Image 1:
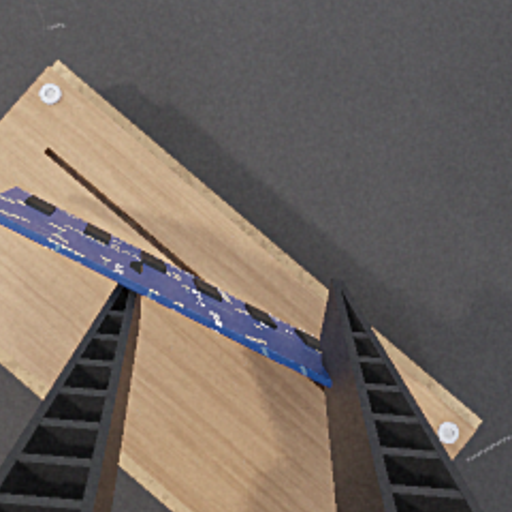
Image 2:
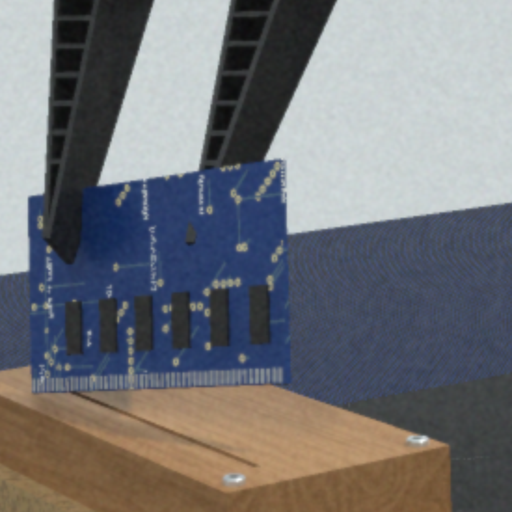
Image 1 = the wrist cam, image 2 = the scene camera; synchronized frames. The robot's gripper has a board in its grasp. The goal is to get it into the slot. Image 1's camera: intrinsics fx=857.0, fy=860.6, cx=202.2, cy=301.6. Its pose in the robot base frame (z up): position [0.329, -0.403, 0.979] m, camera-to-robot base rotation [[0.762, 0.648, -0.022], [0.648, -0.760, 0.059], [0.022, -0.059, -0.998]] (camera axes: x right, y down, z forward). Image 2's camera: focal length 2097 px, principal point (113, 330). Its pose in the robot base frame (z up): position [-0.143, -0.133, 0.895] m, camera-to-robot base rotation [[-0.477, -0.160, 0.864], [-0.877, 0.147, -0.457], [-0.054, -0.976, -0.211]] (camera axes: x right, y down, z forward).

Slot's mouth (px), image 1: (187, 270)
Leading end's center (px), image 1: (193, 279)
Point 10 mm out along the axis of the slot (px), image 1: (187, 266)
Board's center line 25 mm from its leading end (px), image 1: (202, 297)
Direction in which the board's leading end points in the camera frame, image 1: [-0.08, -0.19, 0.98]
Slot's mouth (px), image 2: (156, 425)
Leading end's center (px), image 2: (152, 389)
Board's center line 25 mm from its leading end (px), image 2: (150, 292)
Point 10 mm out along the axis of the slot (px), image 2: (154, 388)
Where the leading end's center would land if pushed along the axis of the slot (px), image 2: (154, 422)
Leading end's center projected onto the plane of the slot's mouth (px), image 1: (193, 282)

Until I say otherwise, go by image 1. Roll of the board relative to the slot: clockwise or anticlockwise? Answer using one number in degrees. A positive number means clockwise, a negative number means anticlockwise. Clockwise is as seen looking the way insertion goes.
-14

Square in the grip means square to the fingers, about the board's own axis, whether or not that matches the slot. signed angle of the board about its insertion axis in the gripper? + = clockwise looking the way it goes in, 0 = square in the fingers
+23°

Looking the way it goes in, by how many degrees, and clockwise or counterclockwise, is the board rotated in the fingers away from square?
It's rotated 23° clockwise away from square.

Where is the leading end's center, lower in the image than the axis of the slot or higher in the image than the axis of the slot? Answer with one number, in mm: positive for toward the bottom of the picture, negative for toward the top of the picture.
+3.0

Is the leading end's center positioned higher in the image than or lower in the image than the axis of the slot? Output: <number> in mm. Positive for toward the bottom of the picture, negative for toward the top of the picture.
+3.0

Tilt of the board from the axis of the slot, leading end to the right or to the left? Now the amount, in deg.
4° left

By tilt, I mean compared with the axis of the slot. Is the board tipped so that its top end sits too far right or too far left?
right

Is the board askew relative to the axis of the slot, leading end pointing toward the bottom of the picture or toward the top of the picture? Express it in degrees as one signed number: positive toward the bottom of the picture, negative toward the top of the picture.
-14

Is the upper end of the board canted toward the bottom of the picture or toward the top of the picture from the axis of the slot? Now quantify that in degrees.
14° down

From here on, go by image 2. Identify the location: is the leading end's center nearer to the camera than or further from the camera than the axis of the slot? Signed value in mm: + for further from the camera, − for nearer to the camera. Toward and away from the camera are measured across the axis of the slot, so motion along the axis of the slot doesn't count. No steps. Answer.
+3.4

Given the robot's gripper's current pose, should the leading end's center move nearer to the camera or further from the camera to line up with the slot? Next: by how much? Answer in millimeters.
3.4 mm nearer

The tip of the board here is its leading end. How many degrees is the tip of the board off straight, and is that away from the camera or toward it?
15°, toward the camera

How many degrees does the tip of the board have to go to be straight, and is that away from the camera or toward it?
15°, away from the camera
